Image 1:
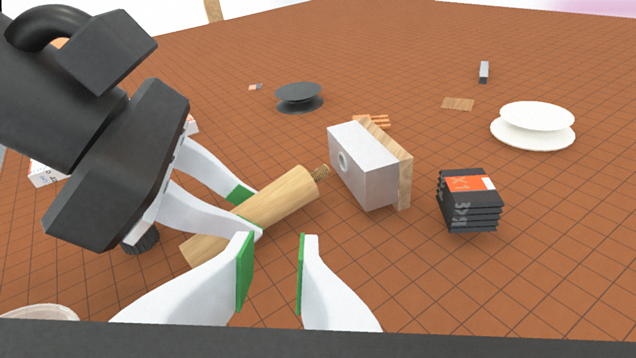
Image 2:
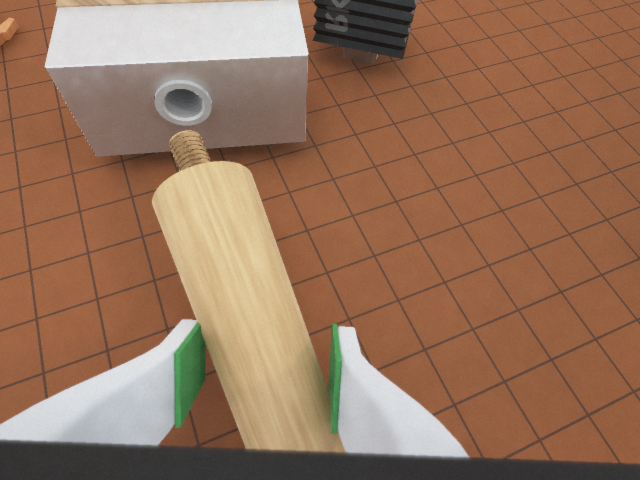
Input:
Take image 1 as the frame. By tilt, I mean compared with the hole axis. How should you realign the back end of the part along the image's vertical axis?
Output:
Tilt it up
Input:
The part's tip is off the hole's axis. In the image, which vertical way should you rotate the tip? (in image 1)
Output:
Down
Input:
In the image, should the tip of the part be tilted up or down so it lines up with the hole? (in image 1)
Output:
down
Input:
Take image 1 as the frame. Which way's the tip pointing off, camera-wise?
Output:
Away from the camera.
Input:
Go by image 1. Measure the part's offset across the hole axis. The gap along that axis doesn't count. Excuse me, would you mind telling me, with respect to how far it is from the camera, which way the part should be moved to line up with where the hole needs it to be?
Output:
Nearer the camera
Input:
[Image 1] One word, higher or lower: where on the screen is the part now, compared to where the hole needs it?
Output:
lower
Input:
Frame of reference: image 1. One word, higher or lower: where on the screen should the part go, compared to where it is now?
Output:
higher
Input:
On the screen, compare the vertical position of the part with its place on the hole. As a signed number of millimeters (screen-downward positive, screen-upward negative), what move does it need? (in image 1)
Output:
-2 mm
